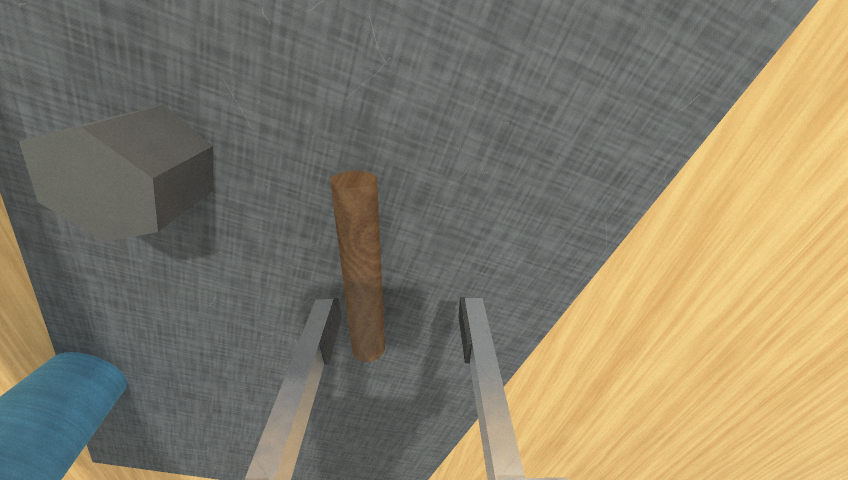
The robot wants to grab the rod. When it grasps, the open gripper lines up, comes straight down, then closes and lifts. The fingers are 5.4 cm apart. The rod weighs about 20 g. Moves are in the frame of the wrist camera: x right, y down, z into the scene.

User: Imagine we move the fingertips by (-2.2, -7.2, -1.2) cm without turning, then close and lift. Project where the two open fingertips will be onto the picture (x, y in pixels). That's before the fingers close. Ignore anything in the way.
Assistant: (279, 142) and (408, 141)

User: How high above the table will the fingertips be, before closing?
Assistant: 0.5 cm

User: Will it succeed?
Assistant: No

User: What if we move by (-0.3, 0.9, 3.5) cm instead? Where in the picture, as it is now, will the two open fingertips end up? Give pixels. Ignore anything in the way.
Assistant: (351, 310) and (447, 309)

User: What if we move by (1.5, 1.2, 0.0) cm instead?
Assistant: (373, 333) and (492, 332)

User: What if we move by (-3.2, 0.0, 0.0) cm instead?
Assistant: (270, 307) and (388, 306)

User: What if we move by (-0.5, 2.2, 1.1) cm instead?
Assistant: (336, 347) and (446, 346)

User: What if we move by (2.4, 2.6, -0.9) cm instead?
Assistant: (390, 372) and (516, 370)

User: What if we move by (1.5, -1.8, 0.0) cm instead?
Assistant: (373, 269) and (491, 268)

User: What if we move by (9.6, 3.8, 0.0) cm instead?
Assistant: (552, 389) and (669, 388)

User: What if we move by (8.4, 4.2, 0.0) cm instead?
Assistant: (524, 400) and (642, 399)
